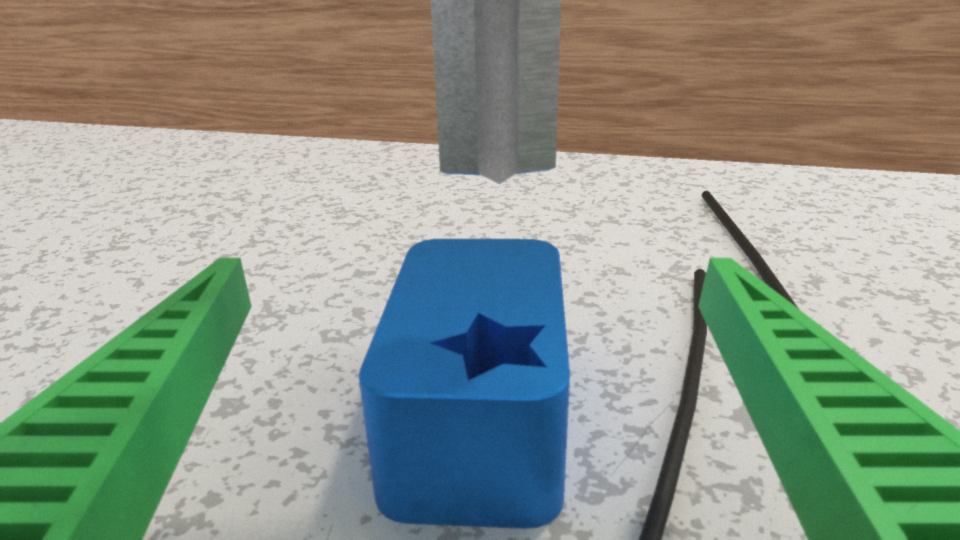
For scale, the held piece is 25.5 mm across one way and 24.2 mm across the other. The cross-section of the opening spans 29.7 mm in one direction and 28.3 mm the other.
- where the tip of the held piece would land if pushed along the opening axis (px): (498, 321)
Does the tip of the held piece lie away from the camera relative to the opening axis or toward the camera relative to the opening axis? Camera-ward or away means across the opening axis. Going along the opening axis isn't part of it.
away
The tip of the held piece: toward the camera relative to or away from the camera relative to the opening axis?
away
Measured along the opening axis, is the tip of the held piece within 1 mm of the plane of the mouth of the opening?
no
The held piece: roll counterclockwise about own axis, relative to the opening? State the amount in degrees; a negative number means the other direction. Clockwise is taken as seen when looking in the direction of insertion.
24
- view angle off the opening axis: 57 degrees
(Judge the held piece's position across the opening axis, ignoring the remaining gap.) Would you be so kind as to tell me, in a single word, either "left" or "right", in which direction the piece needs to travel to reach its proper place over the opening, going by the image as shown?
left
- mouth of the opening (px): (493, 344)
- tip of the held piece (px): (497, 167)
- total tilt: 0 degrees
